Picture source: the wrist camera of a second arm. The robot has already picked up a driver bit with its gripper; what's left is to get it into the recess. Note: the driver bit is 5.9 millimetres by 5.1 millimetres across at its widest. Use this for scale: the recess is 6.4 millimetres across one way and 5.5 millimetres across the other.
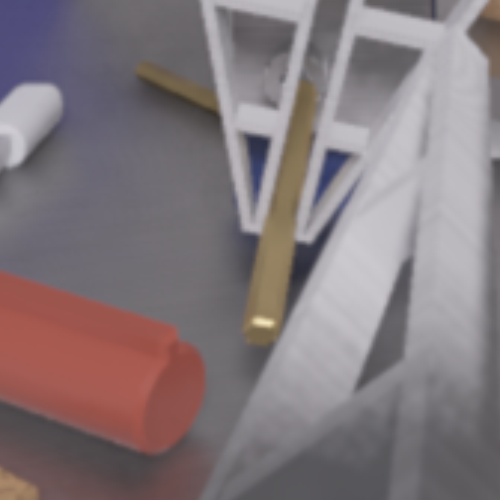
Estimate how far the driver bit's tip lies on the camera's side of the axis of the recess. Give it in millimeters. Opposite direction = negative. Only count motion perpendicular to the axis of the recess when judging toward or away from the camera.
0.6

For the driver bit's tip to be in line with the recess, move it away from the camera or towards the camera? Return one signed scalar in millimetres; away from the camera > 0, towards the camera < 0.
0.6

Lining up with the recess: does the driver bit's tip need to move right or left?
left

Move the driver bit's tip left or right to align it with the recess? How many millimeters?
left, 2.2 mm

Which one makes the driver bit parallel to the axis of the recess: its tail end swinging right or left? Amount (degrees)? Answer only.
0°

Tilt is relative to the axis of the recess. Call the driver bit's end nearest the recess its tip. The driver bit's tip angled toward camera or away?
toward

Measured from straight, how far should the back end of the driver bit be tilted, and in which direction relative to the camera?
12°, toward the camera

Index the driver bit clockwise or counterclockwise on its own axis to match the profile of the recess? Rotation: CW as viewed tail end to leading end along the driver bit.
counterclockwise

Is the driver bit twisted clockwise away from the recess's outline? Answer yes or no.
Yes

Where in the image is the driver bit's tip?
[304, 90]

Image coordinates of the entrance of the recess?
[294, 81]

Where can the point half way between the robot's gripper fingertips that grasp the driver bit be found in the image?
[278, 228]

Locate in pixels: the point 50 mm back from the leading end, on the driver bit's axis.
[275, 249]

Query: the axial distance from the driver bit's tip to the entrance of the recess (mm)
5.4 mm

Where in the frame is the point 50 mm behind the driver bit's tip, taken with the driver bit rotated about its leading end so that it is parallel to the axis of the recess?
[286, 199]

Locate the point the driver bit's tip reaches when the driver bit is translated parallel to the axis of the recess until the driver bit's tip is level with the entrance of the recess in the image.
[305, 81]
